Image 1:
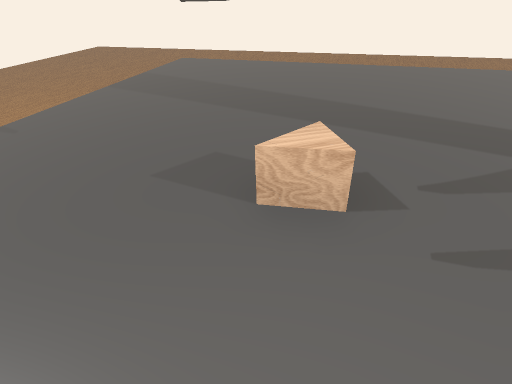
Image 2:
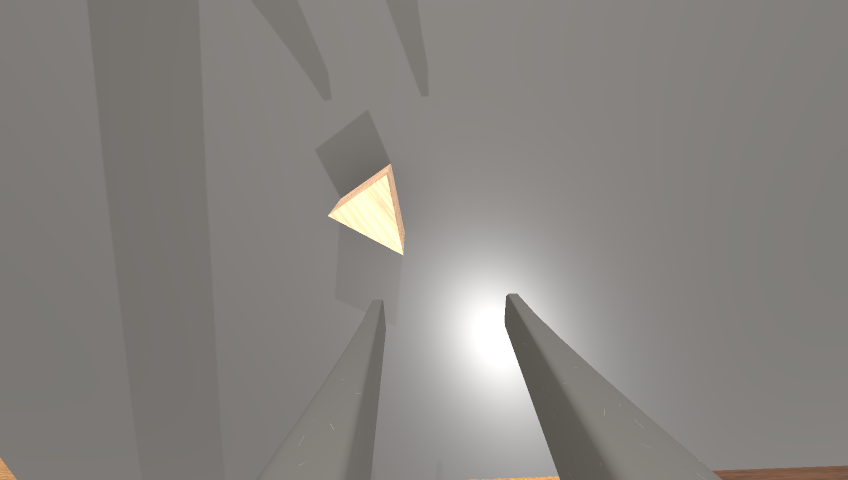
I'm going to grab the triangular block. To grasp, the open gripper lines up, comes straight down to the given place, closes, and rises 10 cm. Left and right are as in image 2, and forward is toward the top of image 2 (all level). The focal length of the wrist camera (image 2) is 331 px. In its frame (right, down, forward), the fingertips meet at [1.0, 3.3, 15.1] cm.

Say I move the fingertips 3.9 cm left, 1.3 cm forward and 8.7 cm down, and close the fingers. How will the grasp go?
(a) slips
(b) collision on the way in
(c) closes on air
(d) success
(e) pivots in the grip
d

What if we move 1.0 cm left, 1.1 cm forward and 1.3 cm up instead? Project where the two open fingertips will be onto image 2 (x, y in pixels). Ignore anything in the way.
[354, 310] and [490, 303]

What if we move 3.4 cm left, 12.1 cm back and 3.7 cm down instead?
[348, 428] and [426, 424]

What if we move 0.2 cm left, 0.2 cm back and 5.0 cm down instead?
[388, 268] and [480, 264]

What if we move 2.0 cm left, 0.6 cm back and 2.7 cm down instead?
[352, 294] and [454, 289]
